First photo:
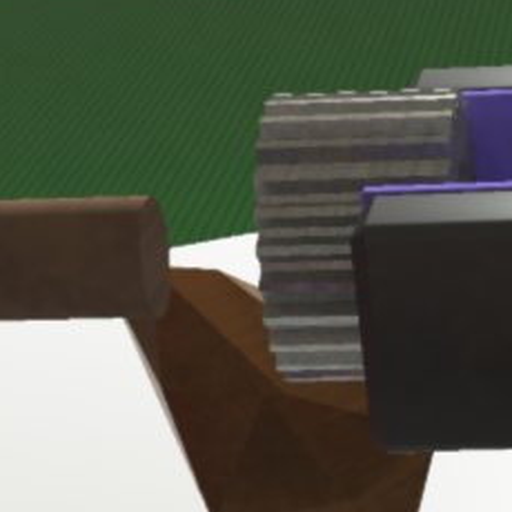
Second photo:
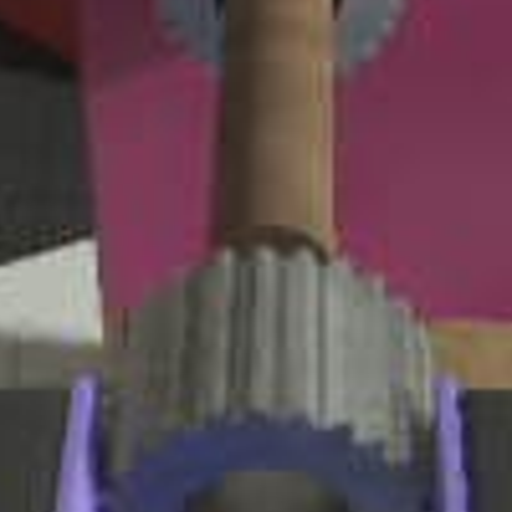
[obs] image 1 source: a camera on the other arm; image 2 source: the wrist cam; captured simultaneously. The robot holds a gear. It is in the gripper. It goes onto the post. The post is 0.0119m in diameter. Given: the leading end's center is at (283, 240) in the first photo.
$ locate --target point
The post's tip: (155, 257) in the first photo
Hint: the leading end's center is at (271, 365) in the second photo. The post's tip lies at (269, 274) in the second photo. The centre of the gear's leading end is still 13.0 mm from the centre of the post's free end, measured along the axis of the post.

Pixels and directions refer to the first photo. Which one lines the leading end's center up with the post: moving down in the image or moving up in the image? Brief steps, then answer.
Leading end at (283, 240), post at (155, 257)
Gap along the axis ≈ 13.0 mm
Pushed straight on, it lands at (154, 244)
Its miss has a component of 12.6 px up in the image
Scale that way ≈ 10.31 px/mm
Offset = 12.6 / 10.31 = 1.2 mm
Final answer: down
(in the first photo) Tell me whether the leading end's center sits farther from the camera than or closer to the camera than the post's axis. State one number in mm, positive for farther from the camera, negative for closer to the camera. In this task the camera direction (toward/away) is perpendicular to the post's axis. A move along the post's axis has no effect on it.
0.0
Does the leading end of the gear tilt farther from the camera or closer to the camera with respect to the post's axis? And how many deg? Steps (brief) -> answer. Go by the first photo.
If it were straight, the gear would be seen about 79° from end-on
It's seen about 79° from end-on
Its tail end leans 79 - 79 = 0°
Final answer: 0°
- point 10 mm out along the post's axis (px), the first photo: (253, 254)
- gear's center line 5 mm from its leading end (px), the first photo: (332, 239)
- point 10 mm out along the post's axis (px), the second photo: (267, 350)
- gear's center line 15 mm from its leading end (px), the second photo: (267, 497)
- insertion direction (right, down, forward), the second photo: [0.00, -0.70, 0.71]
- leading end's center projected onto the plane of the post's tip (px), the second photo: (274, 264)
